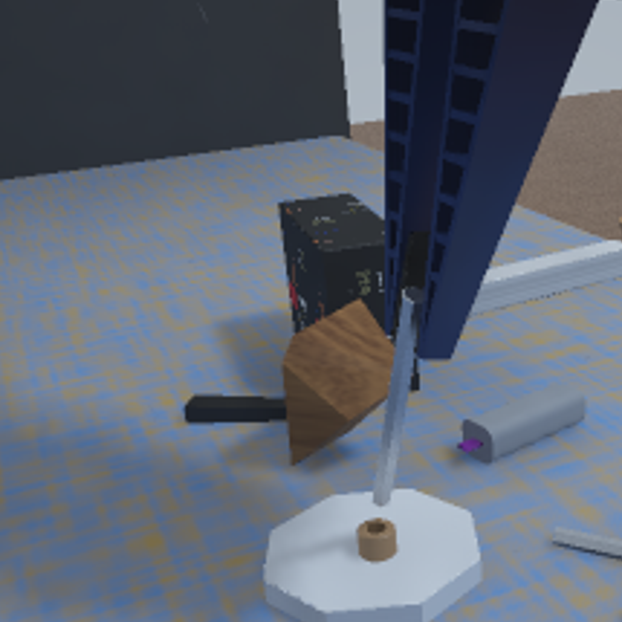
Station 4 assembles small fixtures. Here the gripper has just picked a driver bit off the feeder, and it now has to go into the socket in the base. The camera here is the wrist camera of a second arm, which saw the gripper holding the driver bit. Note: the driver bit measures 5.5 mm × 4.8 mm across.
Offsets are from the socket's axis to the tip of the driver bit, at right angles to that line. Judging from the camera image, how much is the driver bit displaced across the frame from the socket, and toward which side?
2 mm toward the right

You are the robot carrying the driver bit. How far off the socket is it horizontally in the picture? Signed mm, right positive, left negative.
+2 mm

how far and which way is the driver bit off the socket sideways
2 mm right

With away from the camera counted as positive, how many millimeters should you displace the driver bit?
-4 mm

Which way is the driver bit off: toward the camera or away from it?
Away from the camera, 4 mm.

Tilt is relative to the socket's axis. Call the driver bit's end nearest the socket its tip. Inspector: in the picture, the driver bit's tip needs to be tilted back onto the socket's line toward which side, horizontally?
Right

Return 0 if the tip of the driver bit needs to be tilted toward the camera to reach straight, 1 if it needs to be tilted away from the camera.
0
